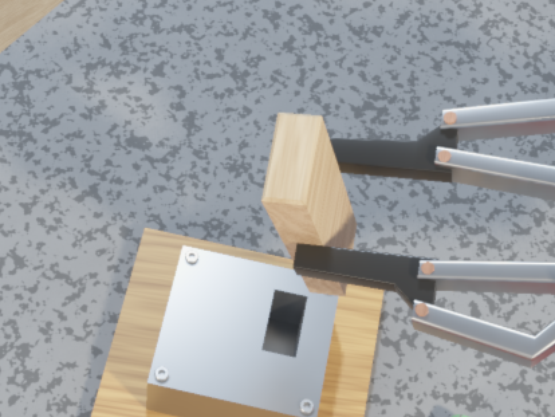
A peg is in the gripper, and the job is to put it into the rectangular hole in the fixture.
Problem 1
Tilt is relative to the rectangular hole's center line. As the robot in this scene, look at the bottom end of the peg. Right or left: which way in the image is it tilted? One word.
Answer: right
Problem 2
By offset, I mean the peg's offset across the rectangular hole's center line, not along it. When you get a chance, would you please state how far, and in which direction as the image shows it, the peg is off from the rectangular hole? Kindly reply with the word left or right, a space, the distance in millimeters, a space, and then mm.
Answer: right 12.7 mm
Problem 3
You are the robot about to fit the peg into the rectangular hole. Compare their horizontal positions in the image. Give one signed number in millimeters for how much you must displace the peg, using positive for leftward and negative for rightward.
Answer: +12.7 mm
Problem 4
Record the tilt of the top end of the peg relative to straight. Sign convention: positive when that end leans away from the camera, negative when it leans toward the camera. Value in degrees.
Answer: -16°
